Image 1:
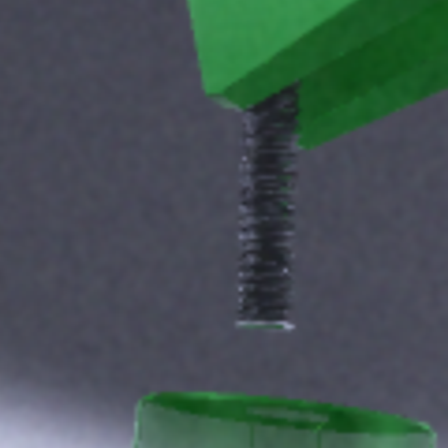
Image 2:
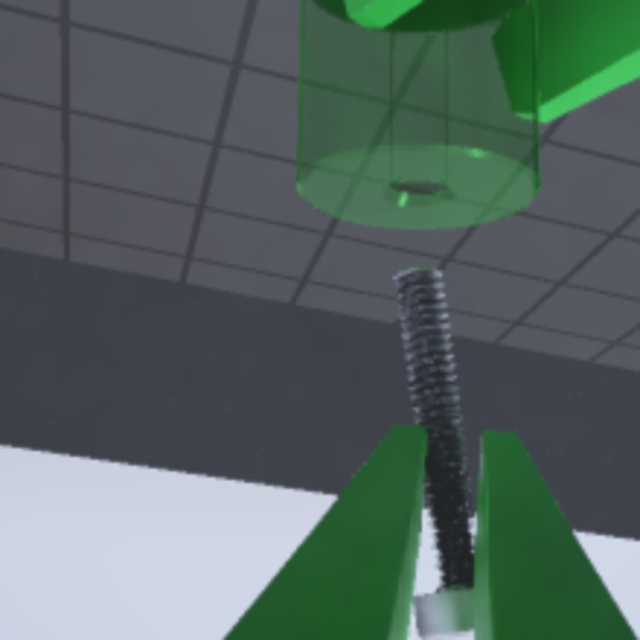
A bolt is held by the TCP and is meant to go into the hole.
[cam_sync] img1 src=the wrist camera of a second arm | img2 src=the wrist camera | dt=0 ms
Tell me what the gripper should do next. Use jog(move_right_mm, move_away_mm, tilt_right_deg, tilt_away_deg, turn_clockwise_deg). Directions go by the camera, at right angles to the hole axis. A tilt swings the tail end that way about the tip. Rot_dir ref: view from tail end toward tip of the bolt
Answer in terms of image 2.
jog(0.0, -2.8, -8, 1, 0)
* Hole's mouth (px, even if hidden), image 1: (287, 414)
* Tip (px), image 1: (264, 328)
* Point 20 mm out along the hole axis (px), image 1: (319, 112)
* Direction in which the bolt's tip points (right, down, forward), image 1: [-0.04, 1.00, 0.06]
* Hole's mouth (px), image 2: (418, 194)
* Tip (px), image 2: (417, 273)
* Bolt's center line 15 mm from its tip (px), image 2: (442, 454)
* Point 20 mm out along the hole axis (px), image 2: (418, 443)
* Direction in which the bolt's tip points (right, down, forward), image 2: [-0.13, -0.97, 0.18]
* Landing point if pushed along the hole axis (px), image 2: (418, 205)
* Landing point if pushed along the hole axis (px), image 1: (254, 413)
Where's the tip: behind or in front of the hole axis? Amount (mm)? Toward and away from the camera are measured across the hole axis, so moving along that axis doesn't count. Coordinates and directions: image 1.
1.8 mm behind
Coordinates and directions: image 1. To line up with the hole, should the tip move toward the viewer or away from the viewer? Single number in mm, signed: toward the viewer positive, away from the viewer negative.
+1.8
